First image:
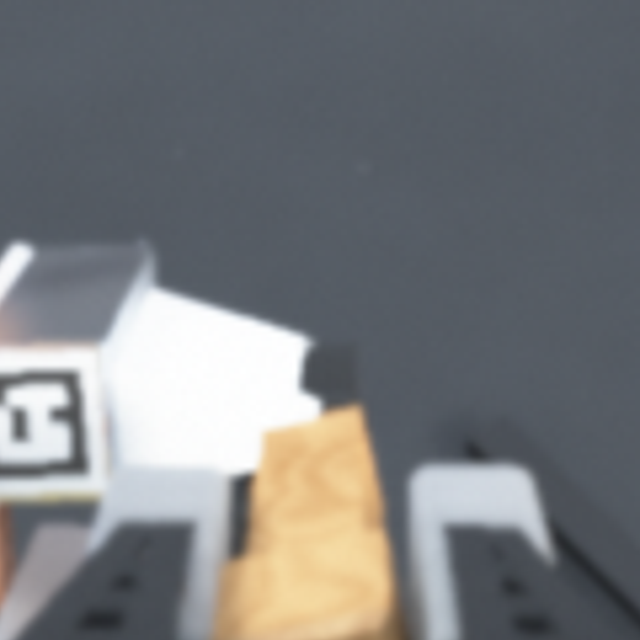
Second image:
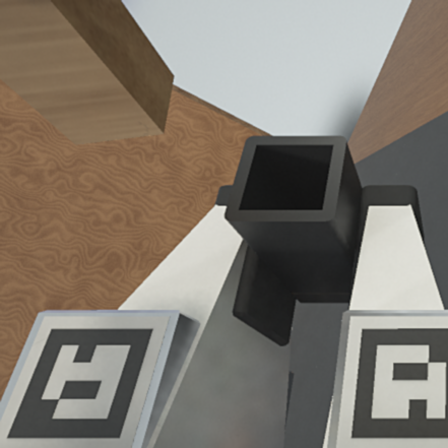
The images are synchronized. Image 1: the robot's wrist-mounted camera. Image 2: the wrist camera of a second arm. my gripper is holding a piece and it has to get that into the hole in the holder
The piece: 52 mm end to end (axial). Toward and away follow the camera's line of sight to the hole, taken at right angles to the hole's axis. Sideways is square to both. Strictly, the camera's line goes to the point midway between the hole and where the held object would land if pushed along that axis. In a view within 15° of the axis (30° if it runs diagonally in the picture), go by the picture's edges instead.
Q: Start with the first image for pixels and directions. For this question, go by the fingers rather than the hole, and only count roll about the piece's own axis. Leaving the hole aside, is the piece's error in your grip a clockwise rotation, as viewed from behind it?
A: No

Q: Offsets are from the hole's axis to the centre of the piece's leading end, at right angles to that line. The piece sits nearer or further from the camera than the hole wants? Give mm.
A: Nearer, 17 mm.

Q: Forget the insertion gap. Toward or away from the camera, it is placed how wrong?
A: Too much toward the camera

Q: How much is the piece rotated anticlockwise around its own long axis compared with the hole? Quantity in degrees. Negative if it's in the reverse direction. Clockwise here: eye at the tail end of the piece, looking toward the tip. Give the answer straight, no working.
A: 10

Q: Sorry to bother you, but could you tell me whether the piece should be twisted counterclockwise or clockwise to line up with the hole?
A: Clockwise

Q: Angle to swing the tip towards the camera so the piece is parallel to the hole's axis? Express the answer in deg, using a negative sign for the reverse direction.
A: 0

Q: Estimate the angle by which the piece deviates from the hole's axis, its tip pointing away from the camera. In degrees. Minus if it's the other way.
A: 0

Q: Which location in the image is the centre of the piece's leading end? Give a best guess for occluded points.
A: [320, 462]

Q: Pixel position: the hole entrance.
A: [305, 580]

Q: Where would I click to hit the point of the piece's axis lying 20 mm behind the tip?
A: [319, 543]

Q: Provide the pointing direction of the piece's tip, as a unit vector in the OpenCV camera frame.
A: [0.01, -0.20, 0.98]

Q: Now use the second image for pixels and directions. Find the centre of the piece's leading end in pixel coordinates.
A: [130, 112]

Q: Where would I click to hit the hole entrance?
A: [288, 176]

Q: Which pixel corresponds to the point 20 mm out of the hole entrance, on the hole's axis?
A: [218, 51]

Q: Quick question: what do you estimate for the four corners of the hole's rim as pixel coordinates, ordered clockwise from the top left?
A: [256, 144], [333, 144], [322, 210], [238, 210]

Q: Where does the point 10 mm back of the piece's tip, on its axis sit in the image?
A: [66, 39]

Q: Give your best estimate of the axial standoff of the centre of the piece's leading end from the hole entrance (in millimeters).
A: 9 mm

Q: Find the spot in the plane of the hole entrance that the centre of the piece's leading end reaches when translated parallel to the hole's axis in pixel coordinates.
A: [174, 161]

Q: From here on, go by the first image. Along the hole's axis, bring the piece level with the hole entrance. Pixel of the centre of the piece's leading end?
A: [320, 429]
